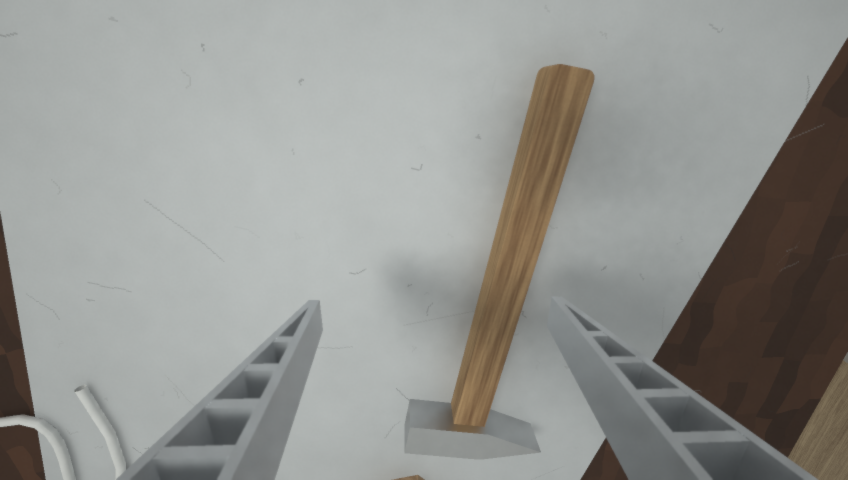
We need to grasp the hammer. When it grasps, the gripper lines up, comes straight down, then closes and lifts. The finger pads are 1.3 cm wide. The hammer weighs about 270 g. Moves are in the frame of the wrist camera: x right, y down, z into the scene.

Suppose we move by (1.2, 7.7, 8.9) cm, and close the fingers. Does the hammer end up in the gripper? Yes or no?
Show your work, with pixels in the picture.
Open fingertips: (381, 410) and (519, 407)
Their height above the table: 0.8 cm
Way in: clear.
The fingers overlap it by 1.3 cm from their tips.
Width at the pads: 4.8 cm
Once gripped, the pads press on it about 10° from head-on.
Weight: about 270 g
Center of mass: (465, 411), 1.0 cm horizontally from the middle of where it's gripped
The pads can hold that.
Answer: Yes

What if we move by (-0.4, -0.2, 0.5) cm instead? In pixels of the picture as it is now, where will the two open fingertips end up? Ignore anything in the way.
(313, 307) and (533, 303)

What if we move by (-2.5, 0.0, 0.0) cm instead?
(253, 315) and (483, 311)
